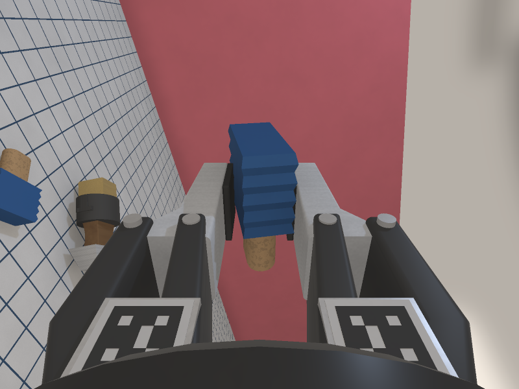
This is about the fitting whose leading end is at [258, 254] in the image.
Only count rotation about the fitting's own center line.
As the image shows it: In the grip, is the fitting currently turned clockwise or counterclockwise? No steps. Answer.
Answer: Counterclockwise
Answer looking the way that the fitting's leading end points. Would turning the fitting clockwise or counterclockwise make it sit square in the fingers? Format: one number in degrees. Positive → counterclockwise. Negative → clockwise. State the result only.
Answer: -11
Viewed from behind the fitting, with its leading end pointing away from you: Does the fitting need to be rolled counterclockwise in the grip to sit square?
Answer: No
